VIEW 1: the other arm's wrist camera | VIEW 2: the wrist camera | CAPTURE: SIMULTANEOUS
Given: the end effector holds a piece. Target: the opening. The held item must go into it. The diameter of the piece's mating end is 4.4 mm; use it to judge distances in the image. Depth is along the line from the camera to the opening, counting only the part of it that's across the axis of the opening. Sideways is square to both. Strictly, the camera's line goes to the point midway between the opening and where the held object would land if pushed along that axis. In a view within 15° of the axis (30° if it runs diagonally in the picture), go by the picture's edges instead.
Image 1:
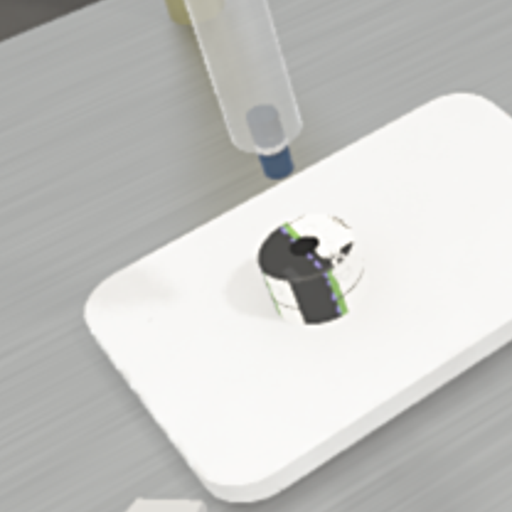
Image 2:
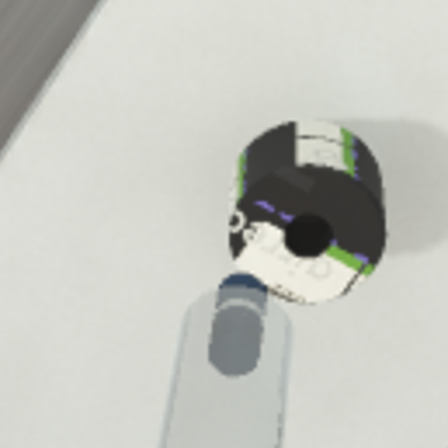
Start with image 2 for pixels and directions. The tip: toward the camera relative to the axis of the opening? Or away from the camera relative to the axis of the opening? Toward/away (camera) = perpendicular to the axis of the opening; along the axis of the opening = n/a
toward
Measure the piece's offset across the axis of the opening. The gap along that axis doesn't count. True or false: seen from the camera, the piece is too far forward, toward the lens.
True
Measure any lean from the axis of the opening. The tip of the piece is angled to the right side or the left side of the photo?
It is angled to the right side.
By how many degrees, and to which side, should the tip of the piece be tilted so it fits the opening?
3.2° to the left
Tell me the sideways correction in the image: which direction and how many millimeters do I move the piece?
Right, 6.0 mm
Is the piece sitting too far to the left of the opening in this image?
Yes
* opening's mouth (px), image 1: (305, 245)
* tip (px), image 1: (279, 170)
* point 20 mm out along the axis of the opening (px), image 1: (269, 149)
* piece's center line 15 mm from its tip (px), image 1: (254, 89)
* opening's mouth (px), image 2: (307, 236)
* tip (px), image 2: (242, 293)
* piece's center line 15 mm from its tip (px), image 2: (229, 381)
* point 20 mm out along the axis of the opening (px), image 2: (310, 340)
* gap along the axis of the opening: 22.4 mm
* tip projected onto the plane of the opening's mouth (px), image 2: (245, 179)
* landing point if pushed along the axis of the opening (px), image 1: (319, 278)
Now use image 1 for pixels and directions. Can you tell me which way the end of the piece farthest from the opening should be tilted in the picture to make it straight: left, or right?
Left
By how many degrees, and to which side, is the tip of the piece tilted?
2.1° to the left
